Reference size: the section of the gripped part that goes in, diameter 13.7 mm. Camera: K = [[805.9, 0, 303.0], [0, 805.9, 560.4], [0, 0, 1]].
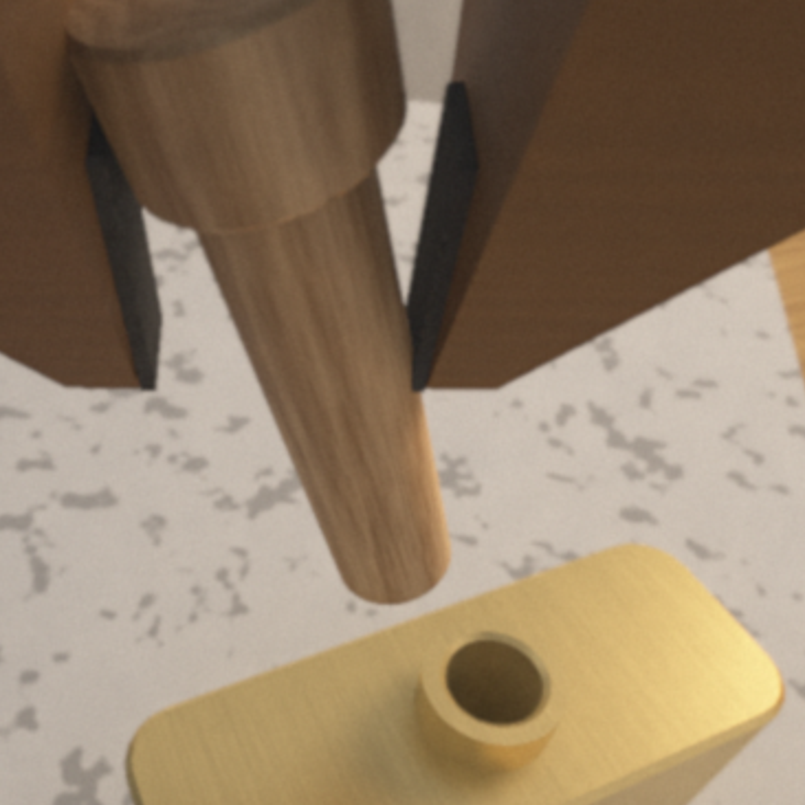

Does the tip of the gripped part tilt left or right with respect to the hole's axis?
right
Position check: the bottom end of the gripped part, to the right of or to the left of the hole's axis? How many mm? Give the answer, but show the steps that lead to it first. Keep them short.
Tip at (394, 559), hole at (495, 677)
Gap along the axis ≈ 25.0 mm
Pushed straight in, it lands at (376, 668)
Its miss has a component of 116.7 px left
Scale that way ≈ 7.09 px/mm
Offset = 116.7 / 7.09 = 16.5 mm
So: 16.5 mm left
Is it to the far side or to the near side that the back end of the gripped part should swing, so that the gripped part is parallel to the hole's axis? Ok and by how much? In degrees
11 deg to the far side
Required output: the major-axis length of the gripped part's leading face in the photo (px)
96
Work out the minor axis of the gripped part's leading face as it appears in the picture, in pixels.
79
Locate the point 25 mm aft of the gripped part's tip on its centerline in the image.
(352, 420)
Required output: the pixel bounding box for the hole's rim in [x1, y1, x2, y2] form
[446, 636, 544, 722]
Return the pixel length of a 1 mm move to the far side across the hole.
5.9
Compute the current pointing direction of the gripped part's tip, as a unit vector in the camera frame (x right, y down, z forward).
[0.25, 0.53, 0.81]
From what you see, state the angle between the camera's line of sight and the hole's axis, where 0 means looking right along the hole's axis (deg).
34
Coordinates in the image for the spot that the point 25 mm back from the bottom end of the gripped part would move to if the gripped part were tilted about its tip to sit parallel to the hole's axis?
(422, 395)
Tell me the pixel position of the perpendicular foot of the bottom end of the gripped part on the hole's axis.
(537, 569)
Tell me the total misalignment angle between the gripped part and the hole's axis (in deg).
17
